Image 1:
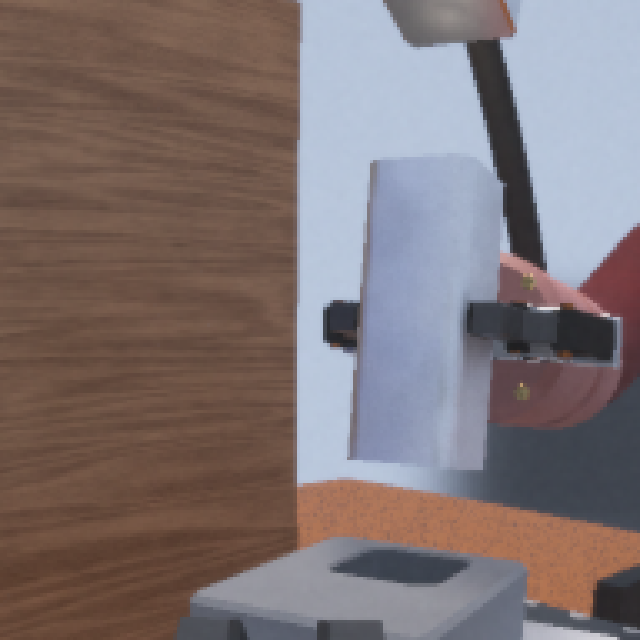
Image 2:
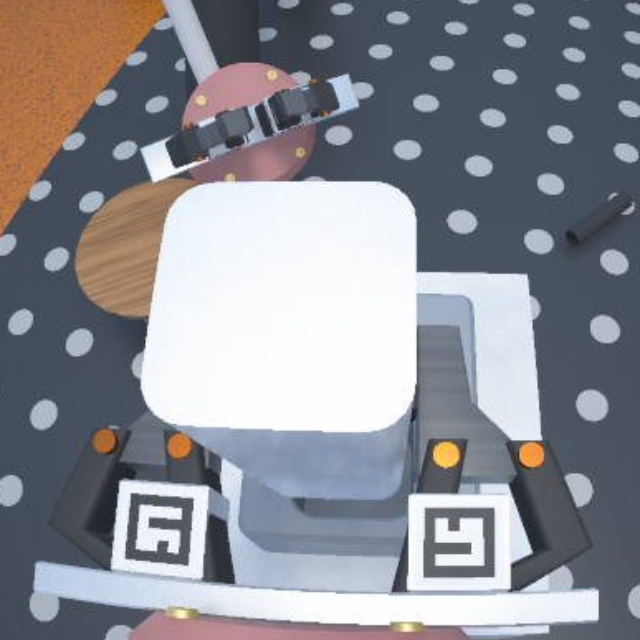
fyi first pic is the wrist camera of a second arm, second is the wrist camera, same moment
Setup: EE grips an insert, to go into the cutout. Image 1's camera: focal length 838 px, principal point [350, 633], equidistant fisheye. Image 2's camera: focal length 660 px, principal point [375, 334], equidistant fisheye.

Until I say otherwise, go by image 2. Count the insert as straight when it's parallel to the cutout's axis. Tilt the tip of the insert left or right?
Left
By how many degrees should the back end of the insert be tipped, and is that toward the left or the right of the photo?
2°, toward the right.
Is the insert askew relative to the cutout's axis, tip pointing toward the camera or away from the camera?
away
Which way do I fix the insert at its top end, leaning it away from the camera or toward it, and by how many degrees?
Away from the camera, 8°
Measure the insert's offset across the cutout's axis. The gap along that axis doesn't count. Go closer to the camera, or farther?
Farther.
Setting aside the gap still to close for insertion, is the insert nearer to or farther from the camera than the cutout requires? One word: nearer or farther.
nearer
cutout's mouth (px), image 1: [401, 564]
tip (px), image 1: [416, 464]
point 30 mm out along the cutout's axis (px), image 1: [404, 467]
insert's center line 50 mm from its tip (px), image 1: [429, 299]
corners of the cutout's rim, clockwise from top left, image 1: [321, 569], [376, 545], [476, 559], [431, 587]
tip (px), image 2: [336, 433]
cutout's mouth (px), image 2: [354, 458]
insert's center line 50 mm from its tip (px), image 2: [314, 381]
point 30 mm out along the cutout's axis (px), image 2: [348, 425]
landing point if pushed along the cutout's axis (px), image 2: [344, 465]
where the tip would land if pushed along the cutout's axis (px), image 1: [413, 563]
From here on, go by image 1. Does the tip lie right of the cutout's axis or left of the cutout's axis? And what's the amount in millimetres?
right, 3.7 mm
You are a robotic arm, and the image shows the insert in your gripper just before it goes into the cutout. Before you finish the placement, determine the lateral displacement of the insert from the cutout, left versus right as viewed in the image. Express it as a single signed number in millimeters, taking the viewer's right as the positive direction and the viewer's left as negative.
+3.7 mm
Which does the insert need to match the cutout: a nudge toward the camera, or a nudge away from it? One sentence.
It needs a nudge toward the camera.
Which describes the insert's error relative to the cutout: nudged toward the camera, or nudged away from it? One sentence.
It's nudged away from the camera.
